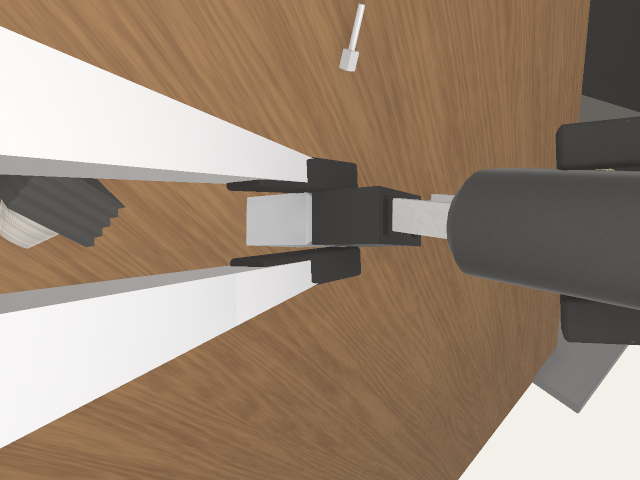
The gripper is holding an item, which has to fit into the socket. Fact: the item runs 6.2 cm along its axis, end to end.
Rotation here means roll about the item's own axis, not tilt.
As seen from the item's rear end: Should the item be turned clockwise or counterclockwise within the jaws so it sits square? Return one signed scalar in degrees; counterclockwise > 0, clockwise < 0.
-4

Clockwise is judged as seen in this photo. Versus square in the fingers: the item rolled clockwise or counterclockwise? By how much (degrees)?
Counterclockwise, 4 deg

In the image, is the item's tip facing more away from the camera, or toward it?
Away
